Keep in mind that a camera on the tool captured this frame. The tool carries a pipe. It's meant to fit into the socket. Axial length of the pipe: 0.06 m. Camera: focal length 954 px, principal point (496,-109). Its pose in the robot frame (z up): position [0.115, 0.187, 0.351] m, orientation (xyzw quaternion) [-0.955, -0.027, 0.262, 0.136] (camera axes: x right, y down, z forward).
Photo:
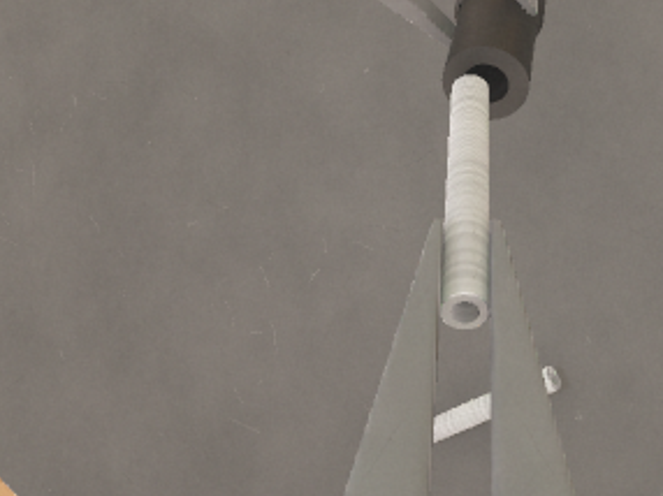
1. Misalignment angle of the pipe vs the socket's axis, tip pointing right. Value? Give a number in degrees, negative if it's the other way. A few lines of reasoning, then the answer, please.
Tip at (470,90)
50 mm back along its center line: (466,264)
If it were straight, that would be at (433,262)
The difference has a component of 32.6 px right
At about 5.86 px/mm, that's 32.6 / 5.86 = 5.6 mm
Its rear end leans asin(5.6 / 50) = 6° that way, so its tip points left
Answer: -6
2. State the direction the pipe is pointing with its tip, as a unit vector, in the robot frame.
[-0.47, 0.61, -0.64]
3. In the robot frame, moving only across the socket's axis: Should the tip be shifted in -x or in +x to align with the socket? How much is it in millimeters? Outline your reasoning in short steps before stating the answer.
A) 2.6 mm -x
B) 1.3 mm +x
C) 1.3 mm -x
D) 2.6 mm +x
Move right ≈ 3.0 mm, along [0.85, -0.08, -0.52]
Move away from the camera ≈ -0.2 mm, along [-0.37, -0.78, -0.50]
x: 3.0 × 0.85 + -0.2 × -0.37 = 2.6 mm
Answer: D
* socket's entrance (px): (485,83)
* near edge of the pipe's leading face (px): (473,75)
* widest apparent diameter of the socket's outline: 47 px
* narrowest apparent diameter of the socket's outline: 39 px
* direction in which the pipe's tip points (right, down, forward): [-0.01, -0.40, 0.91]
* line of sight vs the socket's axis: 35°
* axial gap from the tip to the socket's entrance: 3.2 mm
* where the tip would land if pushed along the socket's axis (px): (472,81)
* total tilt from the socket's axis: 6°
